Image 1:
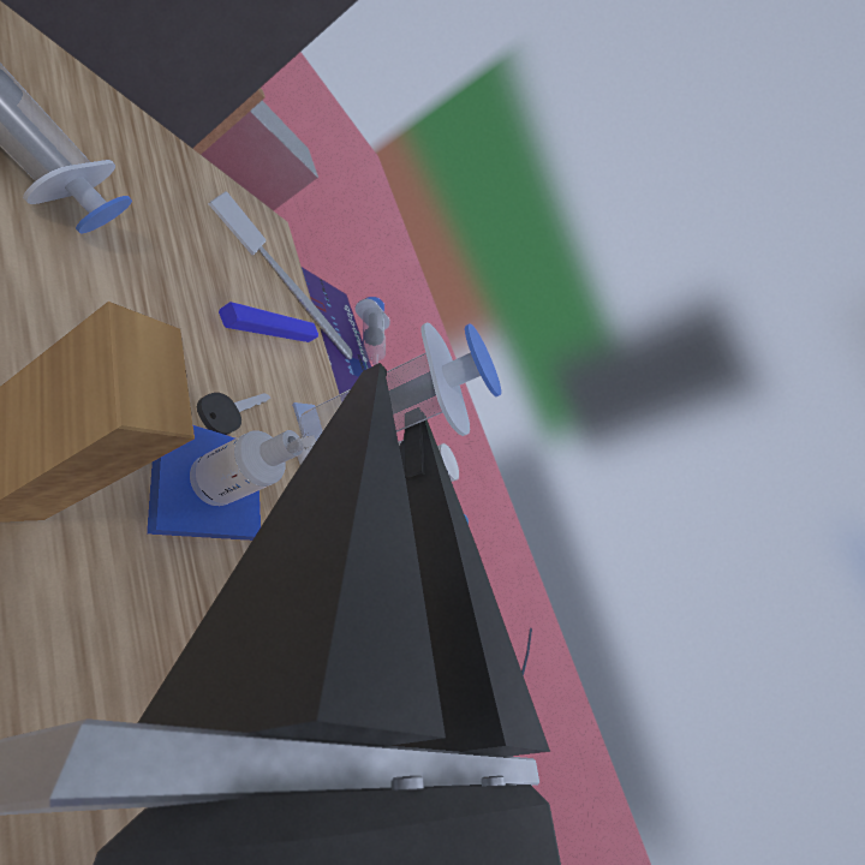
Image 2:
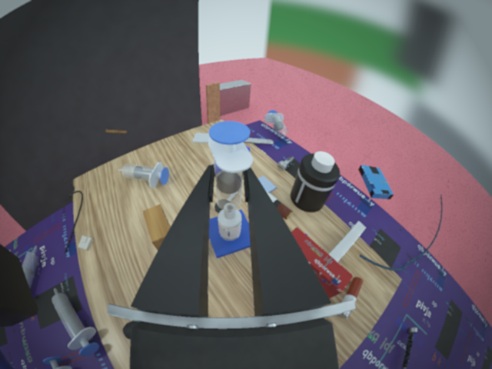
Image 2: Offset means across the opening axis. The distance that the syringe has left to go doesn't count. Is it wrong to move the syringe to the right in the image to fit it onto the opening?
No

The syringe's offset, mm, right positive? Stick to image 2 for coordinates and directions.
-0.9 mm

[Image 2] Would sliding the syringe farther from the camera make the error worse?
No
